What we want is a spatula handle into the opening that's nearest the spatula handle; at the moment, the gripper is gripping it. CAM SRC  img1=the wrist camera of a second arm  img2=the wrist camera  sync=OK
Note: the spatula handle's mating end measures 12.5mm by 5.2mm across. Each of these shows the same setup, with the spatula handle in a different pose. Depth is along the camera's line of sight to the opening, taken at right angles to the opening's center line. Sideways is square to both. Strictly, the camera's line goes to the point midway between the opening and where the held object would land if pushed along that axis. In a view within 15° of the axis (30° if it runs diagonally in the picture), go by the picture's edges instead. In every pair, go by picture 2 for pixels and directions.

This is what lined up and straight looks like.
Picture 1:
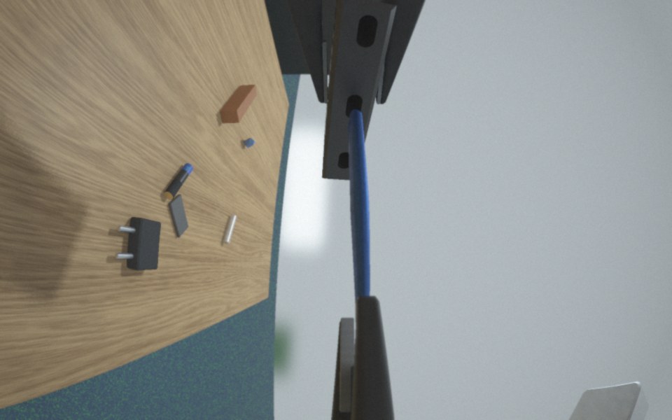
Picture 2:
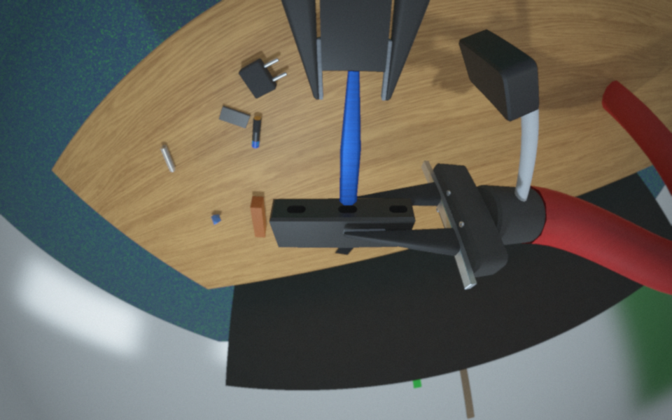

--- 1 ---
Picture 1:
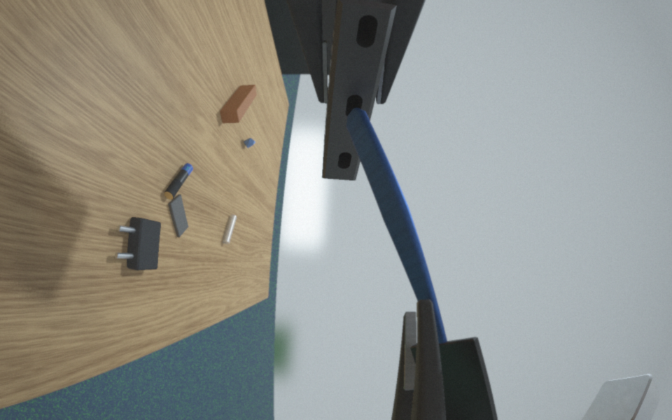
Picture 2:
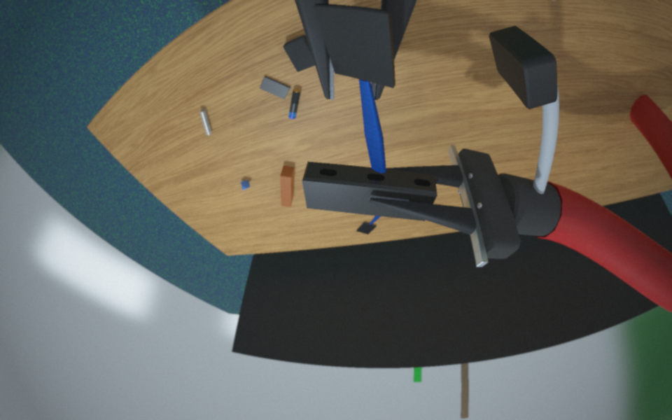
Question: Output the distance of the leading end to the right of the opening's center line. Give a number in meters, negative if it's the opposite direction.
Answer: +0.0016

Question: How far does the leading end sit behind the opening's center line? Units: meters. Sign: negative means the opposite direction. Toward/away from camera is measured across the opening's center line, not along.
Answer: +0.0011

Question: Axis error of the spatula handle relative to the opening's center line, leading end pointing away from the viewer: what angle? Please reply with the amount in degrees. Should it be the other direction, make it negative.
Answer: +19.2
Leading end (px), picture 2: (378, 170)
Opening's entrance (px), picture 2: (375, 177)
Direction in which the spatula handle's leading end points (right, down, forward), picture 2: [0.21, 0.29, 0.93]

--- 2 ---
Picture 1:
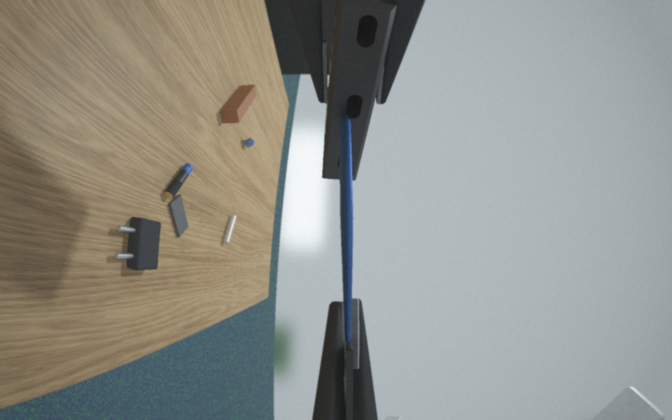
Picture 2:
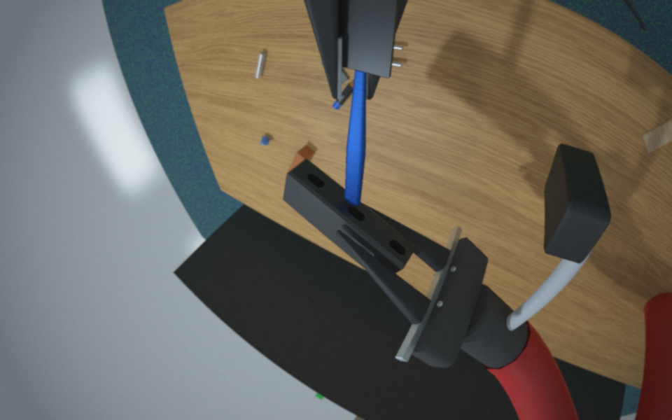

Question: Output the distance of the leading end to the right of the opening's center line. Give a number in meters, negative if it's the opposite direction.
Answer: -0.0064

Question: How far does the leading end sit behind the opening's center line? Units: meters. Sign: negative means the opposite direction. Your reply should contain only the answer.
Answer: +0.0046
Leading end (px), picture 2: (352, 203)
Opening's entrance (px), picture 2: (356, 213)
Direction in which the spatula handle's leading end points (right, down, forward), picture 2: [0.00, 0.61, 0.79]

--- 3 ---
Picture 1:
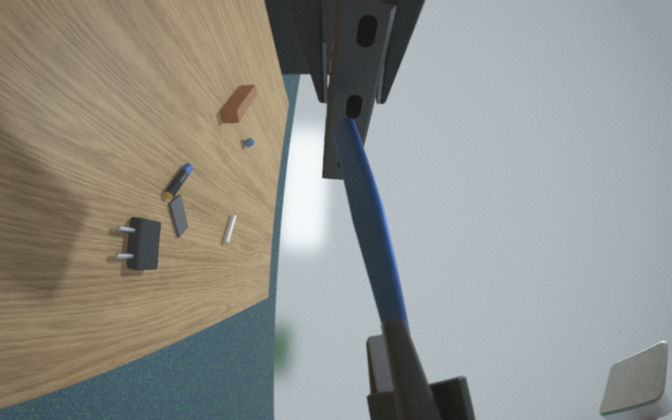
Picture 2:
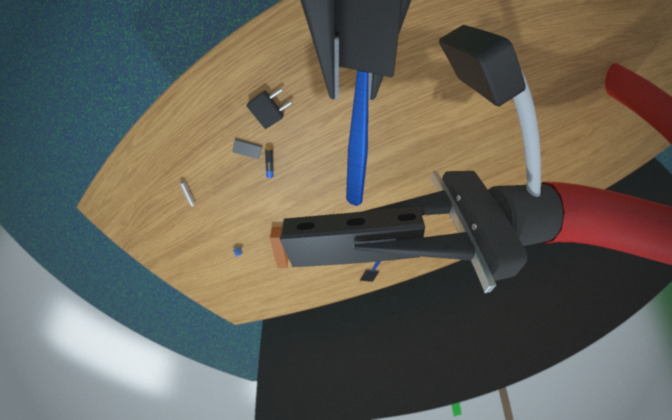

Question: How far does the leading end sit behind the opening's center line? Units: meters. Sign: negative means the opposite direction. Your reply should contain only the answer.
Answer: +0.0056

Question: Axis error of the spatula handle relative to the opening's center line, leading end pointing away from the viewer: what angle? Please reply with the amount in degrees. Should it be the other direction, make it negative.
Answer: +8.3
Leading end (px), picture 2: (353, 203)
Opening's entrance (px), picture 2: (355, 221)
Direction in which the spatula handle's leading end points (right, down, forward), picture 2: [0.00, 0.61, 0.79]
